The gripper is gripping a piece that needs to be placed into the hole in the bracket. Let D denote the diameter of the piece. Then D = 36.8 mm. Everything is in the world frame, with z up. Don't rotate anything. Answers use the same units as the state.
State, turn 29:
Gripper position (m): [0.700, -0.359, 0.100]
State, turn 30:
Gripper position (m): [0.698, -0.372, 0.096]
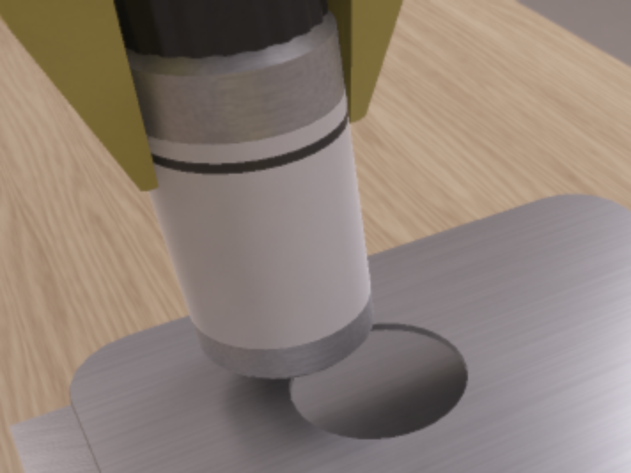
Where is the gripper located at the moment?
[0.698, -0.372, 0.096]
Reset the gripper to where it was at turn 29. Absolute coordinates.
[0.700, -0.359, 0.100]
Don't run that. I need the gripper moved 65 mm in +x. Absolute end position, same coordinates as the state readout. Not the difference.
[0.763, -0.372, 0.096]
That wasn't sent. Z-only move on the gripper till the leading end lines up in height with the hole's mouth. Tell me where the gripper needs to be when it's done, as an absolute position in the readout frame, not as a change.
[0.698, -0.372, 0.088]
